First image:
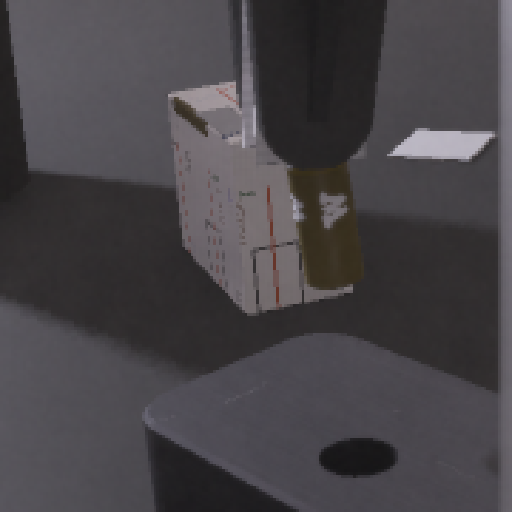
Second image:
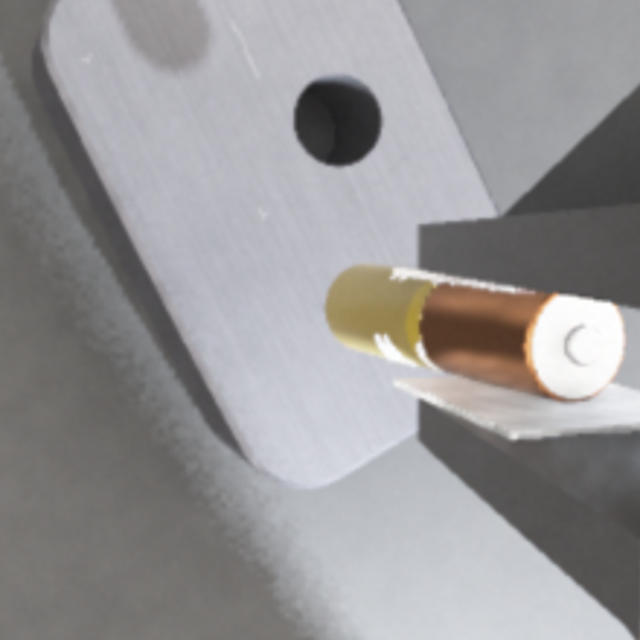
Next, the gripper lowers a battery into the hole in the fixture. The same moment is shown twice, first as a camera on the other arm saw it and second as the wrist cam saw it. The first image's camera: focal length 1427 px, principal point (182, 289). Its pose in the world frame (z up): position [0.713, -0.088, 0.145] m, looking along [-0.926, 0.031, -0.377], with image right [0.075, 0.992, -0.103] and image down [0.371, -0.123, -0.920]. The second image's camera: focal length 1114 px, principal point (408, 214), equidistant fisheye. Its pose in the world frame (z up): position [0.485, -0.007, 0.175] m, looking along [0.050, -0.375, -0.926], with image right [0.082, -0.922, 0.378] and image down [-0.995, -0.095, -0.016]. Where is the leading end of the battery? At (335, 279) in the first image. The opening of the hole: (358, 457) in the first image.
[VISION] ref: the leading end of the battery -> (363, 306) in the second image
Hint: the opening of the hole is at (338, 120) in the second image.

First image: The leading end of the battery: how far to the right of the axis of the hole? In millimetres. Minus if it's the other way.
-1.9

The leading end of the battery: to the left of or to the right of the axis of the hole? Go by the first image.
Left

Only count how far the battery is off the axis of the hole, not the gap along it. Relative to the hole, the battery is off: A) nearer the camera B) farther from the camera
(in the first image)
B

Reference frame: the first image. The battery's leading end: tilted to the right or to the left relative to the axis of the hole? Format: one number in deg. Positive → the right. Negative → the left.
5

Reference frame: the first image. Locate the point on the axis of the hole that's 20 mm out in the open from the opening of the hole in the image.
(351, 348)

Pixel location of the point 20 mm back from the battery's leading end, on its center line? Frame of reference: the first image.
(318, 173)

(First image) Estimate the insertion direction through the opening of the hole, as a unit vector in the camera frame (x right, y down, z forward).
[0.10, 0.92, 0.38]

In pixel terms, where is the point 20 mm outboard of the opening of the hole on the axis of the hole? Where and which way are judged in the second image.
(389, 104)

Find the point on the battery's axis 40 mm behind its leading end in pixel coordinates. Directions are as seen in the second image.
(552, 339)

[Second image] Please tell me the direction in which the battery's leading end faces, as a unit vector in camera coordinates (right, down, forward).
[-0.46, 0.00, 0.89]

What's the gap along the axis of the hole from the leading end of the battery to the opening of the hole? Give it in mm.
22.0 mm

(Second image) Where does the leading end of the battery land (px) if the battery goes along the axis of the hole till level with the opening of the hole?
(309, 296)

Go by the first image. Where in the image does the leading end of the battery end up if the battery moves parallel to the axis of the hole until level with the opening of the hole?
(343, 390)

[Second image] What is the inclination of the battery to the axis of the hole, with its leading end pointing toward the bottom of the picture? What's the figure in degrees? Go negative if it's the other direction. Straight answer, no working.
-1
